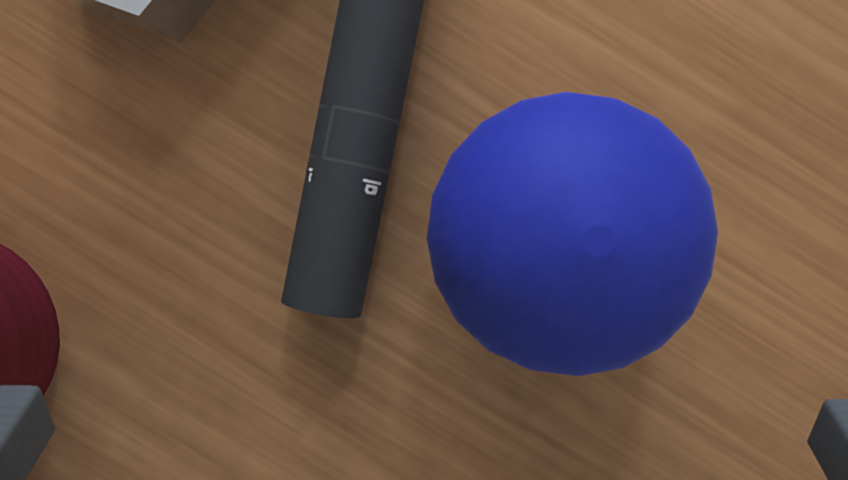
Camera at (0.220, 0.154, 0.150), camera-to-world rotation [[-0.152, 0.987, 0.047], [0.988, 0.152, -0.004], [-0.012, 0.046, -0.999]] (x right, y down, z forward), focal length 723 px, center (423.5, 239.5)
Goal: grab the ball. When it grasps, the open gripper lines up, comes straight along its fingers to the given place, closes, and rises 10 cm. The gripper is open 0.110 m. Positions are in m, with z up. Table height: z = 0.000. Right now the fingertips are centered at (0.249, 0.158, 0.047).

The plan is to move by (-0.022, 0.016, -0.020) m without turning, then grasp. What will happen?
It's held firmly, and lifts cleanly.

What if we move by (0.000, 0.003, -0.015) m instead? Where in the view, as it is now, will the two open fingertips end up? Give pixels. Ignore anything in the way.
(113, 381) and (780, 392)

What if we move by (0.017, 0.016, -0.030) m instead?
(207, 466) and (798, 476)
